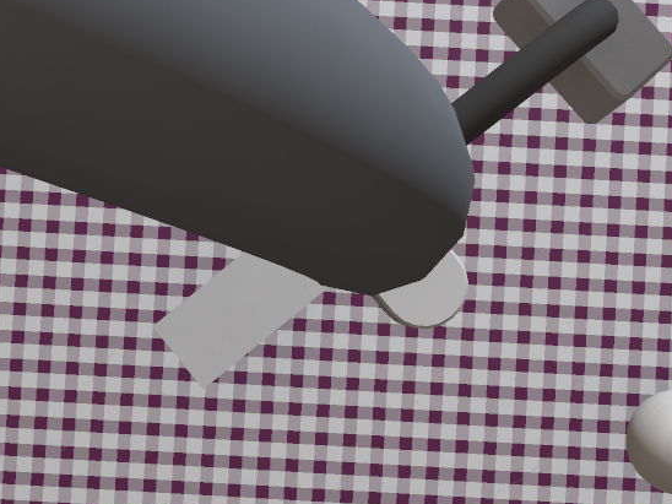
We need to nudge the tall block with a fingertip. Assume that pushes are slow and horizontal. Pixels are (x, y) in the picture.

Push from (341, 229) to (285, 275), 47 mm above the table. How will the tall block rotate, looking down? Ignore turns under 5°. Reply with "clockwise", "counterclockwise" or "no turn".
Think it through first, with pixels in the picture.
In the picture, it goes mostly left.
The center of mass is at (242, 306).
The push's line passes through the center of mass.
Pushing left, through the center of mass, slides it with almost no turn.
Answer: no turn
